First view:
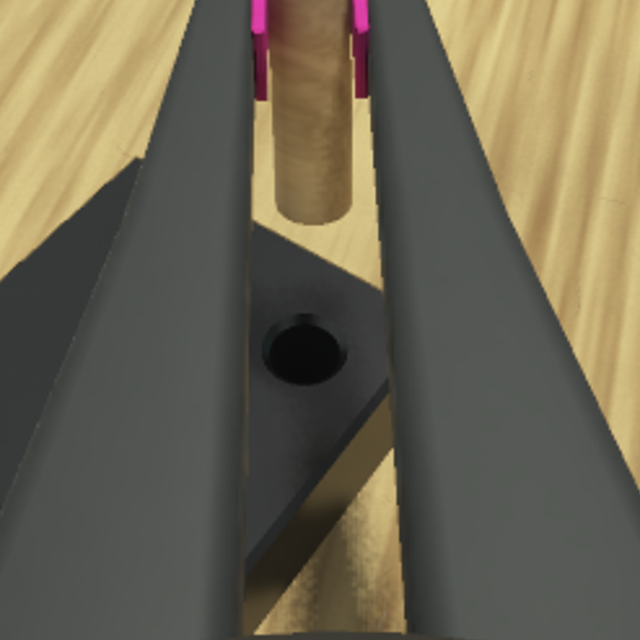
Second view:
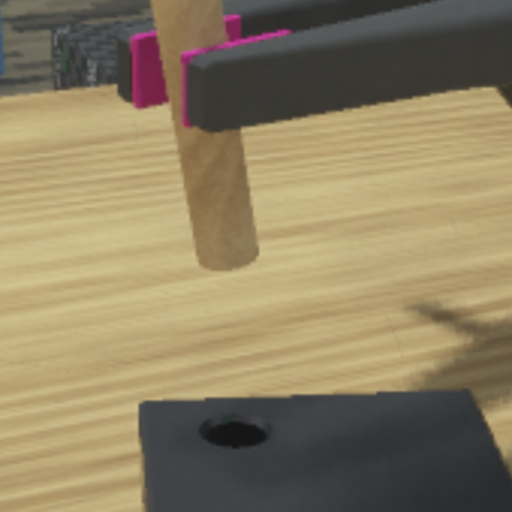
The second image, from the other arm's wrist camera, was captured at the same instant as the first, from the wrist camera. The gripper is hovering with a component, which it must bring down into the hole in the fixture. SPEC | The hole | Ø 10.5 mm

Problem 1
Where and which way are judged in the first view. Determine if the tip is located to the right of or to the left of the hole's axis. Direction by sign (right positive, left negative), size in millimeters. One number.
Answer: 2
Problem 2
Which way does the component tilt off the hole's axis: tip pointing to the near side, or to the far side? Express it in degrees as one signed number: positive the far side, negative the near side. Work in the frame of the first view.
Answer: -11
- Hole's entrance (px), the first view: (304, 348)
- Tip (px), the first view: (313, 201)
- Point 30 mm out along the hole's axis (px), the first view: (300, 210)
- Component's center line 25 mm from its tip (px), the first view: (310, 37)
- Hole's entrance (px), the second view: (236, 430)
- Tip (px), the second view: (228, 255)
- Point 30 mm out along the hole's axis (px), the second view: (236, 267)
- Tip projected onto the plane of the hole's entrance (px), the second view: (228, 426)
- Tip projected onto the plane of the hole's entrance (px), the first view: (317, 347)
